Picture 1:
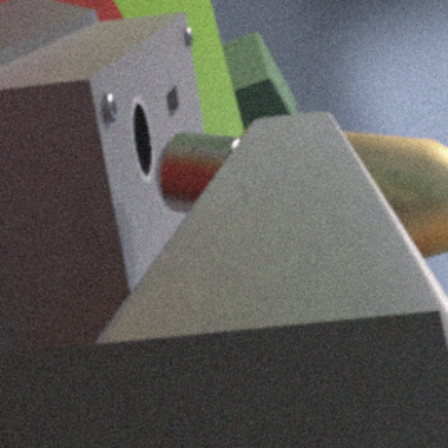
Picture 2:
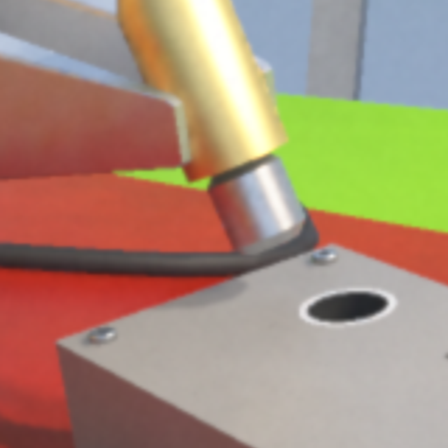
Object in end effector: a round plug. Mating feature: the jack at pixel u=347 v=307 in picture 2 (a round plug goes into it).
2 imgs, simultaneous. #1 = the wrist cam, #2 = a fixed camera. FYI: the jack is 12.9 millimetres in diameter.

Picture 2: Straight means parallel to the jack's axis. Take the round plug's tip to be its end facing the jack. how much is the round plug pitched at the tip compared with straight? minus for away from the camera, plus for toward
+13°
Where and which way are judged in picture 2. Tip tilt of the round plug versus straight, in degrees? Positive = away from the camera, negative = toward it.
-13°
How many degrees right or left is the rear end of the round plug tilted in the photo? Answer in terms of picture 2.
16° left.
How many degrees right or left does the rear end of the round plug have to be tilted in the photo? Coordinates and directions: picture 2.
16° right.
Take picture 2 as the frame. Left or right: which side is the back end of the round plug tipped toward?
Left
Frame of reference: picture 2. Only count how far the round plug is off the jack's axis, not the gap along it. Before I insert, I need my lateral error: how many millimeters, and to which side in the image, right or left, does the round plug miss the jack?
10.2 mm, left
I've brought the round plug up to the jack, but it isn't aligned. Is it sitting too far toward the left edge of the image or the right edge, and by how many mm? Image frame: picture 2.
The left edge, 10.2 mm
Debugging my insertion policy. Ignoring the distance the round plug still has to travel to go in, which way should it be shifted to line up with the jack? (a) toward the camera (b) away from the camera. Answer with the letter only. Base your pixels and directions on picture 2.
a
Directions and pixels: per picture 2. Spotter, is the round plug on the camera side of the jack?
No
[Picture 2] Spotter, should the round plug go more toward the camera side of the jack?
Yes
